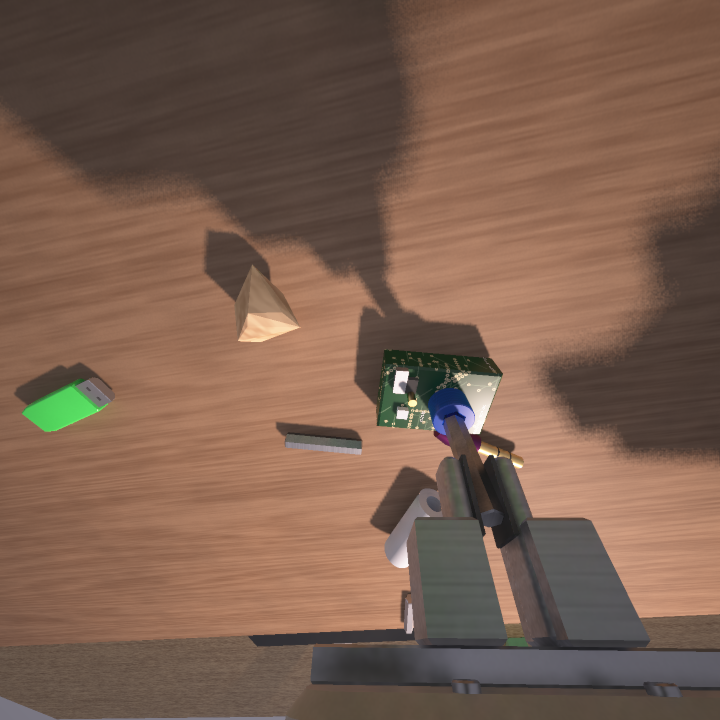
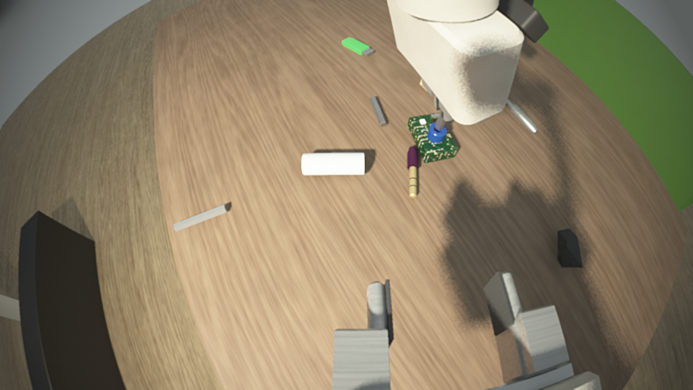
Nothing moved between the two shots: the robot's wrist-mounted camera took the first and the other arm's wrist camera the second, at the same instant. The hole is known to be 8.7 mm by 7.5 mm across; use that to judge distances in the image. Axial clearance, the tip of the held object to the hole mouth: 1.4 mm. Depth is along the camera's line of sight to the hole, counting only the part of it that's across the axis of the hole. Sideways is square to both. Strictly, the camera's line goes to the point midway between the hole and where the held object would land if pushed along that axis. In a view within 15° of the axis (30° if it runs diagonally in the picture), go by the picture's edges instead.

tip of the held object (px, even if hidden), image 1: (452, 422)
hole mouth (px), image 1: (453, 420)
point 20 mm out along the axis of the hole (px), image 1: (468, 460)
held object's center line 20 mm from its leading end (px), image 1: (468, 461)
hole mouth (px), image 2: (438, 129)
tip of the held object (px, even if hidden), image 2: (438, 127)
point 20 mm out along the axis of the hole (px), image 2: (443, 114)
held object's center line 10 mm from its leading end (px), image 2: (441, 120)
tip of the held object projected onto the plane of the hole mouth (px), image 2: (438, 128)
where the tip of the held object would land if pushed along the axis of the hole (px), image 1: (452, 419)
